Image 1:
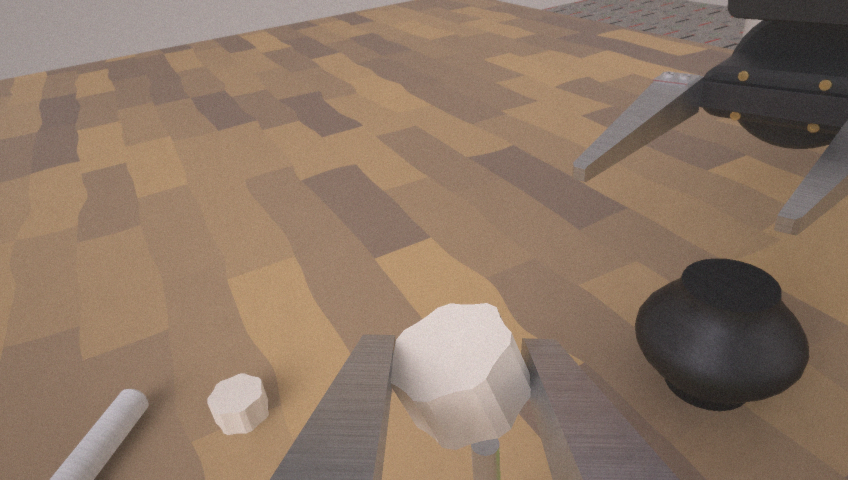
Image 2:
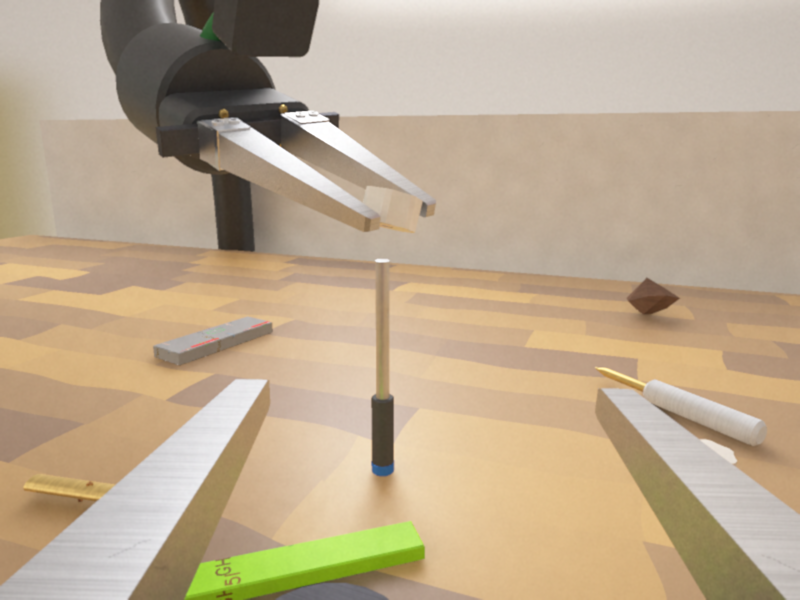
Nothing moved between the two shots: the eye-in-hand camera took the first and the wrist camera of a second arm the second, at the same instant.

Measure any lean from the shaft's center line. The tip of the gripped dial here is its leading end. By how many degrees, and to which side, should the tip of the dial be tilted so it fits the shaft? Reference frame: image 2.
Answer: 13° to the right

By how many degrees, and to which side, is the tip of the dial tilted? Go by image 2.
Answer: 13° to the left

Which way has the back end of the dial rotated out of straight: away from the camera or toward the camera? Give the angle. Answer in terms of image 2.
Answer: Away from the camera, 12°

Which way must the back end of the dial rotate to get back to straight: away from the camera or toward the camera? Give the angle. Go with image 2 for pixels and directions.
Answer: Toward the camera, 12°

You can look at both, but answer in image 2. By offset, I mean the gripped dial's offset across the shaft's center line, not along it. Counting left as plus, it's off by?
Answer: -1.6 mm

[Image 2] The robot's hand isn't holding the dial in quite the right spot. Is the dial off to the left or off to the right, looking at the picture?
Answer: It's off to the right.

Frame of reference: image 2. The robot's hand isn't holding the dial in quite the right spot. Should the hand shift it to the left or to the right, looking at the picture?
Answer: It should shift it to the left.

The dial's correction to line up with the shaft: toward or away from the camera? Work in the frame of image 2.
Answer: Toward

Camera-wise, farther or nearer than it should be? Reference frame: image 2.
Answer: Farther

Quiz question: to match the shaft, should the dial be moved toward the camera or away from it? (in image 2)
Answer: Toward it
